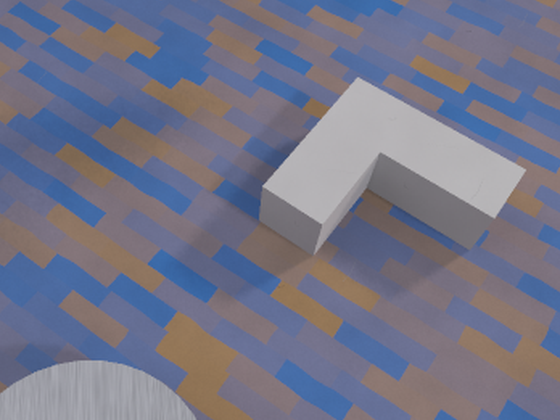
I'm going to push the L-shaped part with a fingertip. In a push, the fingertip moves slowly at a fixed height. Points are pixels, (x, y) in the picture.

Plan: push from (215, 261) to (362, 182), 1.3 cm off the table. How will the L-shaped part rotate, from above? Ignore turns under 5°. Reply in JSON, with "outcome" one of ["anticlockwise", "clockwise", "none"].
{"outcome": "none"}
